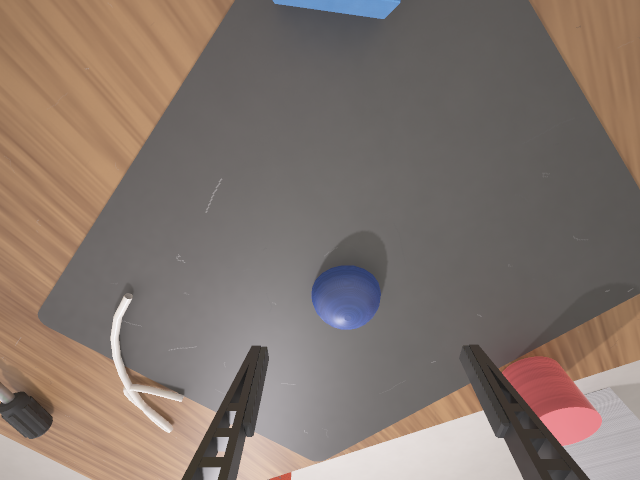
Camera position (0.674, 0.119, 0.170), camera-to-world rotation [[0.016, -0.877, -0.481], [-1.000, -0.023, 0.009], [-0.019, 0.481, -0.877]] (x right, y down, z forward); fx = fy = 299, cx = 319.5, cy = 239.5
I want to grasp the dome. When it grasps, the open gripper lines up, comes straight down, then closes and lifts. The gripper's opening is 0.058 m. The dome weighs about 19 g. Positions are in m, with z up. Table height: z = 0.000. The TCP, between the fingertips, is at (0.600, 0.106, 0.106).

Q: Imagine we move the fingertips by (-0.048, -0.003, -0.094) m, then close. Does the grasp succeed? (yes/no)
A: no

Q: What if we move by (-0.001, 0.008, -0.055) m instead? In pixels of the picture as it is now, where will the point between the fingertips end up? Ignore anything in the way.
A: (333, 256)

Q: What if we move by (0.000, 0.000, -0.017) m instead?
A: (358, 312)
